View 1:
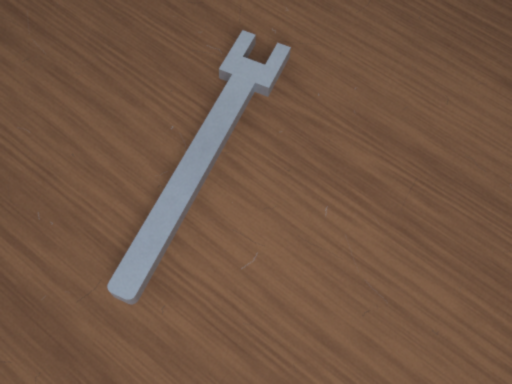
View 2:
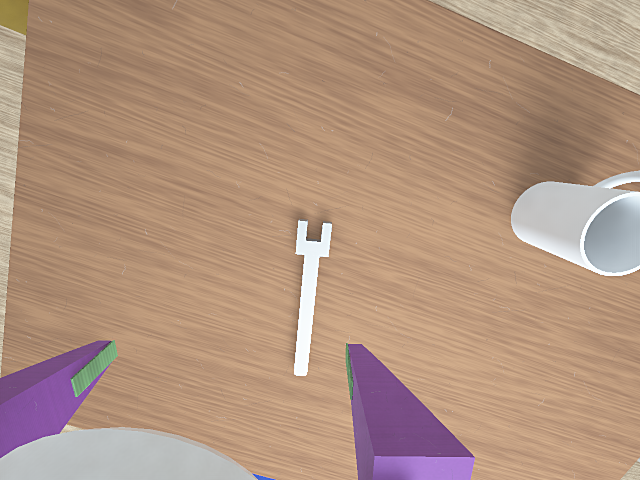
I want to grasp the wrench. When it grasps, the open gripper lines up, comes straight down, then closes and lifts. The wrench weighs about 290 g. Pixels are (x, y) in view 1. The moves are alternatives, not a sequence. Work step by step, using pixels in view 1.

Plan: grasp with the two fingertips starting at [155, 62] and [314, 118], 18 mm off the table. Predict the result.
Way in: clear.
Between the pads: nothing. They close 8 mm short of it.
Answer: The fingers miss it, and close on air.

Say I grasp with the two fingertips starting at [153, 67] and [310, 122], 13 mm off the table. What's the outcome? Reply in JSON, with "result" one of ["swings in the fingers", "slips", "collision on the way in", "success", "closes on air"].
Way in: clear.
Between the pads: nothing. They close 4 mm short of it.
Answer: {"result": "closes on air"}

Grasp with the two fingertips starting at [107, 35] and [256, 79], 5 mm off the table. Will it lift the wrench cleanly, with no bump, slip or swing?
Way in: a finger hits the wrench at [255, 79].
Answer: No.

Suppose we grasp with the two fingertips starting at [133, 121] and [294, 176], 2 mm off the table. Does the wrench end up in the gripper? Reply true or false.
Way in: clear.
The fingers overlap it by 7 mm from their tips.
Width at the pads: 16 mm
Once gripped, the pads press on it head-on.
Weight: about 290 g
Center of mass: [209, 143], 2 mm horizontally from the middle of where it's gripped
The pads can hold that.
Answer: true

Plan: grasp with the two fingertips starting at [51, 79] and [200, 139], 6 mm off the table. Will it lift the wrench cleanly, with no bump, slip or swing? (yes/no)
Way in: a finger hits the wrench at [203, 131].
Answer: no
